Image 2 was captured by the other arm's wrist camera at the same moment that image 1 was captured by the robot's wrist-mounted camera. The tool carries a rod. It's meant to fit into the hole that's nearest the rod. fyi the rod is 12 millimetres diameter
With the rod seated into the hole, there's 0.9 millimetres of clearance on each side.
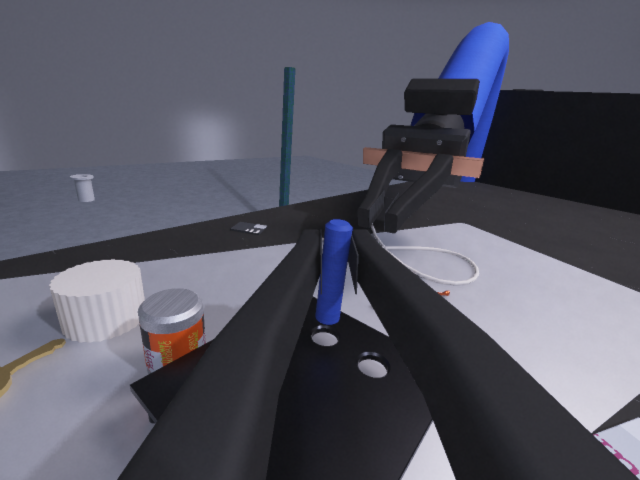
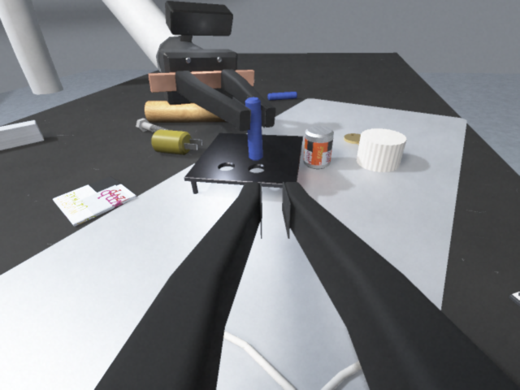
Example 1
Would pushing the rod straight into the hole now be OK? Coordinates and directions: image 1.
Yes. It's lined up and straight, so slide it straight in.
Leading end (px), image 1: (327, 319)
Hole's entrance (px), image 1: (325, 335)
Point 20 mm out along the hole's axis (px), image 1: (329, 301)
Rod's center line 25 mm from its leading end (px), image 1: (332, 275)
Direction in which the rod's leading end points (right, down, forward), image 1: [-0.10, 0.92, 0.38]
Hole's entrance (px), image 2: (256, 168)
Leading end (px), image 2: (256, 158)
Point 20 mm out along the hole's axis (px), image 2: (255, 147)
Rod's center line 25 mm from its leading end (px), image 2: (254, 131)
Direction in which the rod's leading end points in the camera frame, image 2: [0.05, 0.83, 0.56]
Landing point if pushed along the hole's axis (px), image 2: (256, 168)
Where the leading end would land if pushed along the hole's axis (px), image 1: (325, 335)
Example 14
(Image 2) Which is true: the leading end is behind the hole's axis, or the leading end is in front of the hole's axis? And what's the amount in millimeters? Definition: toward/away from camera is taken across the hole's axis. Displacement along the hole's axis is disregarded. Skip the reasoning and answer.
0.2 mm behind
